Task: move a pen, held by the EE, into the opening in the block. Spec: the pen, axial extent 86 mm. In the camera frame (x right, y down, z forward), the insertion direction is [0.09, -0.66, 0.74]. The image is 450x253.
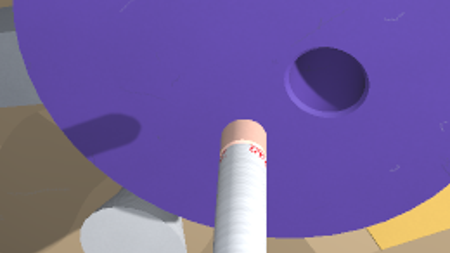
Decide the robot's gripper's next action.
Tilt the pen's tail end 9 degrees left and 6 degrees farther from the camera, pivoting on its leading end. Move the pen 12.7 mm right and 4.6 mm closer to the camera. Then push it straight in.
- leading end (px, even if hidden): (244, 135)
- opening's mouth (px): (326, 83)
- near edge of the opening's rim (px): (335, 52)
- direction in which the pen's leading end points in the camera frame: [-0.08, -0.62, 0.78]
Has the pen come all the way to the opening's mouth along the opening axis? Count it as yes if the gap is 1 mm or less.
no
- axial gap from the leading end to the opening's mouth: 16.6 mm
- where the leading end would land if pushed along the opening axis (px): (259, 84)
